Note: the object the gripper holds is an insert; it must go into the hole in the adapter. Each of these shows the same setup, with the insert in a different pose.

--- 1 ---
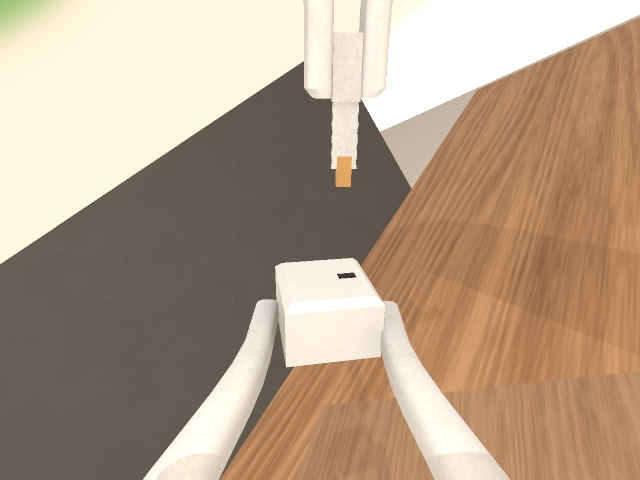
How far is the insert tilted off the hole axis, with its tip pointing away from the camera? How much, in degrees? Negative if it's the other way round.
0.1
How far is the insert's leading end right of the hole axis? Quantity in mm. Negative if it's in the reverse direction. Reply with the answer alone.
-1.8
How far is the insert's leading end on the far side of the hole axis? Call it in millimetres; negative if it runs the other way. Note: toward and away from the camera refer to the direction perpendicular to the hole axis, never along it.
8.5
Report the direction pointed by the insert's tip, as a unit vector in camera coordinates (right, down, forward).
[0.00, 0.92, 0.40]

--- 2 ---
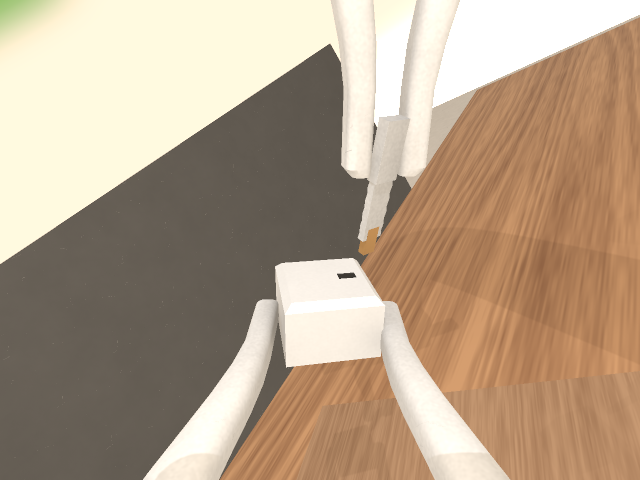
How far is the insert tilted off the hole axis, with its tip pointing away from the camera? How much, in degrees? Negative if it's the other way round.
9.4
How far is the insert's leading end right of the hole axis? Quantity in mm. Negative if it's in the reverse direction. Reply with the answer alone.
4.5
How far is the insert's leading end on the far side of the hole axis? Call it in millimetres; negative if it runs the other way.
4.2
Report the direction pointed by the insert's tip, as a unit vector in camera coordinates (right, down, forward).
[-0.11, 0.83, 0.55]

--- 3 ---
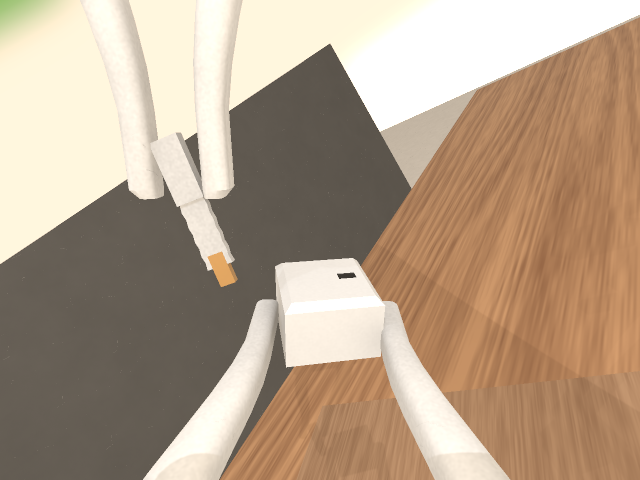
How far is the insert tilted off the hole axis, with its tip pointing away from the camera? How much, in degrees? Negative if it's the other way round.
-12.7
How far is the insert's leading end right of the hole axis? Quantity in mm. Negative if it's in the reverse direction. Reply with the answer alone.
-27.7
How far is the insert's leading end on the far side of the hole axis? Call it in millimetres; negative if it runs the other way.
-7.7
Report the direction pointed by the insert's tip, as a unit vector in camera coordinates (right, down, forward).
[0.36, 0.91, 0.20]

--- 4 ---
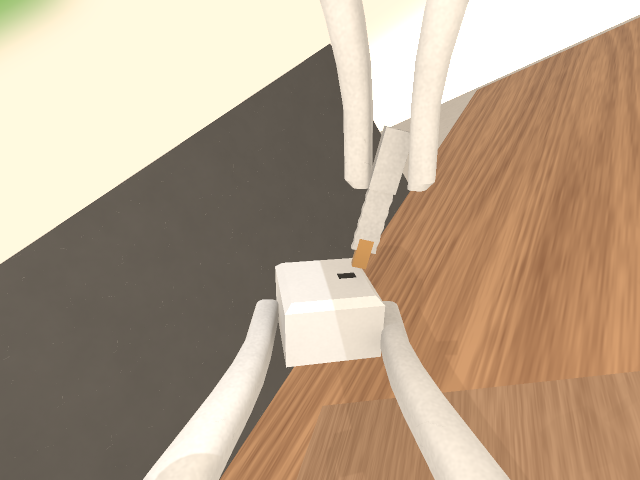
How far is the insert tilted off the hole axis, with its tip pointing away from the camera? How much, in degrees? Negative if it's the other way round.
-2.9
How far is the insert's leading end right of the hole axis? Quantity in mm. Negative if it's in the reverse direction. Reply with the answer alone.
2.8
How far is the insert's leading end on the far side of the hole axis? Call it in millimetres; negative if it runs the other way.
1.1
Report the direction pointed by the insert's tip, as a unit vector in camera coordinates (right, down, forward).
[-0.23, 0.90, 0.37]

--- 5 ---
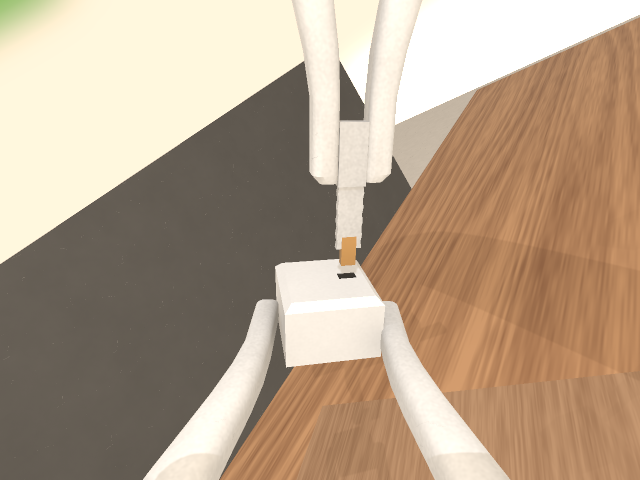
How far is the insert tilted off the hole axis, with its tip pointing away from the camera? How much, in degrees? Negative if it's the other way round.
0.0
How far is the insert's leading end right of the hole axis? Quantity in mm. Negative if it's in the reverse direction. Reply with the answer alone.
0.0
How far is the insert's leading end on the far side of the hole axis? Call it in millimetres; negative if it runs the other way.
0.0
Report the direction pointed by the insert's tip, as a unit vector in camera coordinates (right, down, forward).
[-0.01, 0.92, 0.40]

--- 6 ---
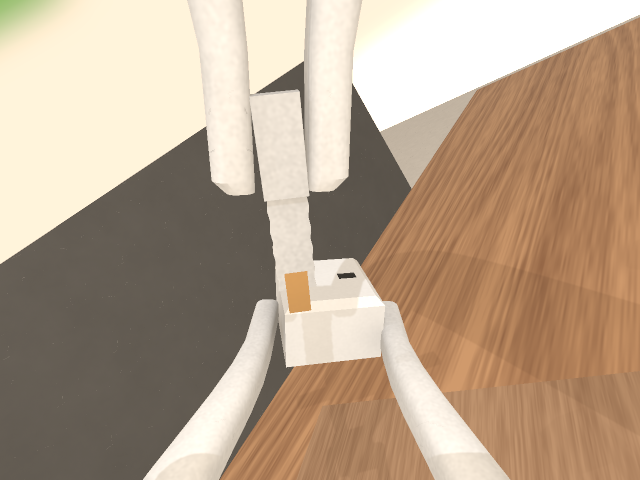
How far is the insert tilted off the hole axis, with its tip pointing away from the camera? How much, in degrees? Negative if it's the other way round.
3.1
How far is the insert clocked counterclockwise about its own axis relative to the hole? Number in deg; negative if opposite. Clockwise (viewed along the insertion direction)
-3.5
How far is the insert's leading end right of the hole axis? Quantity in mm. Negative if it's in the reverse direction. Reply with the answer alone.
-9.1
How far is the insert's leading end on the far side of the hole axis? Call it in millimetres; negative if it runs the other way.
-32.7
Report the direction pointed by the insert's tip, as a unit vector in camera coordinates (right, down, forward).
[0.08, 0.89, 0.45]

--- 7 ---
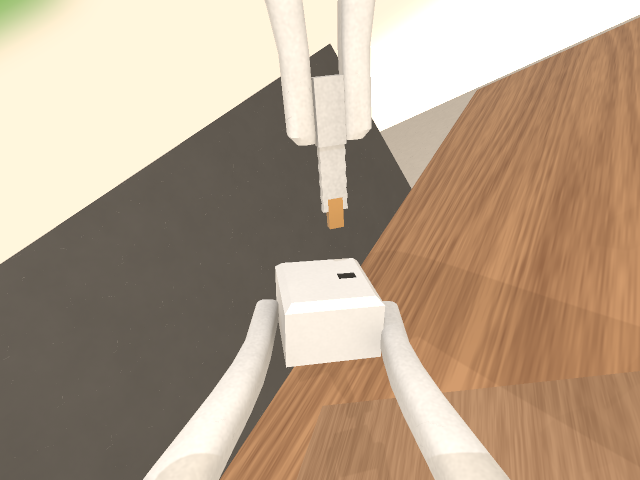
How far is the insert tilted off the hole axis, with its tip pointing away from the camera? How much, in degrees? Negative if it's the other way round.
3.3
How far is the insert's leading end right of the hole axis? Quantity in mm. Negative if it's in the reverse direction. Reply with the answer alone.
-3.1
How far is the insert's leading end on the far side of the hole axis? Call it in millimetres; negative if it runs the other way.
1.9
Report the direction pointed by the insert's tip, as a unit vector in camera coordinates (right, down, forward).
[0.08, 0.89, 0.45]

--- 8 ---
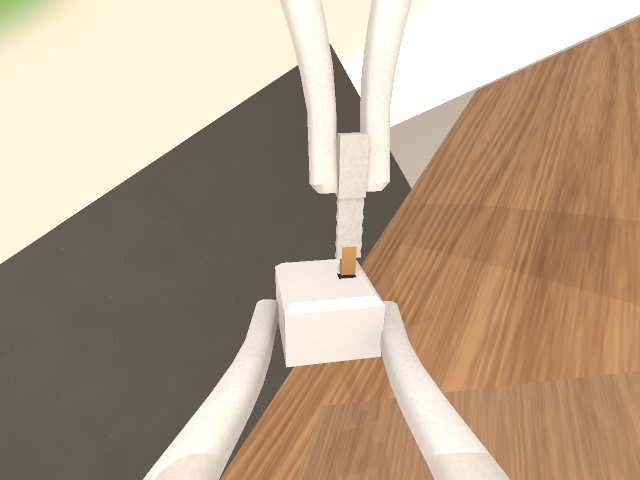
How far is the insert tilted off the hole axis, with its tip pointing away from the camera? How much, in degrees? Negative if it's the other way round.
0.0
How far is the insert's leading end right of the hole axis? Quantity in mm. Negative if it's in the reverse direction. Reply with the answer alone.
0.1
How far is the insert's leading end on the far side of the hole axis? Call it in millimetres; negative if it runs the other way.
0.2
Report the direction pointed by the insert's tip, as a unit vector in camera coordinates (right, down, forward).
[-0.01, 0.92, 0.40]
